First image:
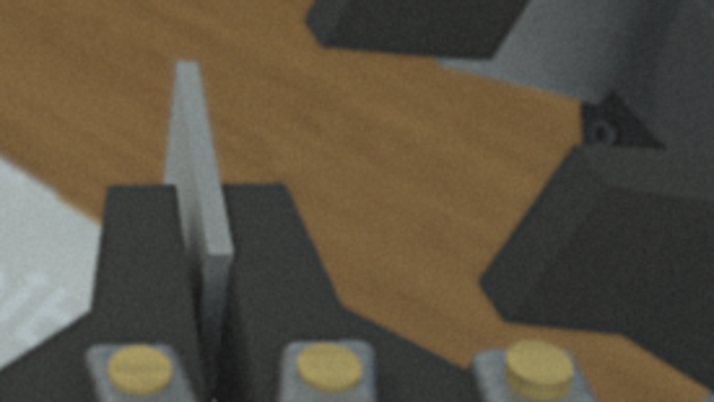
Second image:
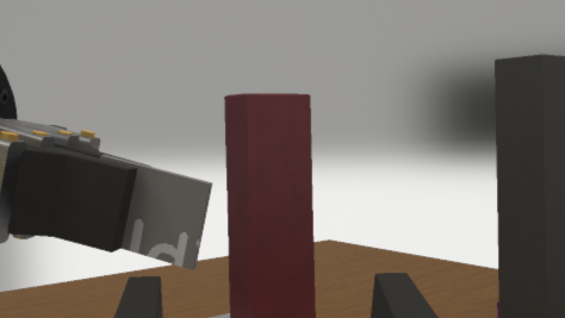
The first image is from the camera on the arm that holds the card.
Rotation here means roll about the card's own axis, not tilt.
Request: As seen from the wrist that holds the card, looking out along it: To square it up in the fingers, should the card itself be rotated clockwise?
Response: No
